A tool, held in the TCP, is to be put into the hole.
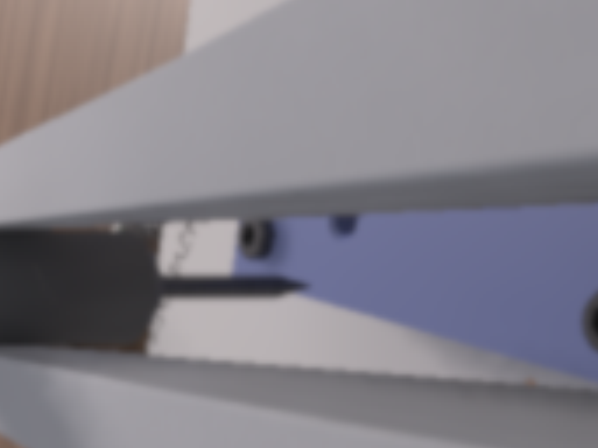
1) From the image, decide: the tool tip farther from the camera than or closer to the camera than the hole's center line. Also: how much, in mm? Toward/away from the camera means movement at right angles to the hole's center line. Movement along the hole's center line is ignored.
9 mm closer

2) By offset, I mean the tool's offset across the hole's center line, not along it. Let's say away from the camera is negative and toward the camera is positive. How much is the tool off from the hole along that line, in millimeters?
+9 mm

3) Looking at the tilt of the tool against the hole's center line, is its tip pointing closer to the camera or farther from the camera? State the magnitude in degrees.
2° farther

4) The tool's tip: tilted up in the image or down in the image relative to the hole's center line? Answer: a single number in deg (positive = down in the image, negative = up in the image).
-3

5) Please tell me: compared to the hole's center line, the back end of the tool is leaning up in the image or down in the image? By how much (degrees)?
3° down
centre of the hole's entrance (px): [343, 216]
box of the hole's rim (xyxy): [331, 196, 355, 236]
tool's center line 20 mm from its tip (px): [127, 287]
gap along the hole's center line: 9 mm
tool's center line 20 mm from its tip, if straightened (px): [124, 276]
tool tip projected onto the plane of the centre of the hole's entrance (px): [394, 290]
